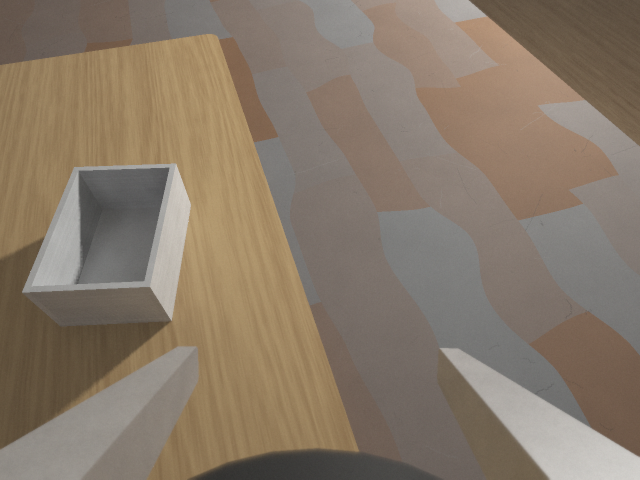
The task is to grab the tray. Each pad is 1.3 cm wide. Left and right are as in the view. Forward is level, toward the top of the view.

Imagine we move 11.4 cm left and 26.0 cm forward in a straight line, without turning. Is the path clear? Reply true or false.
true
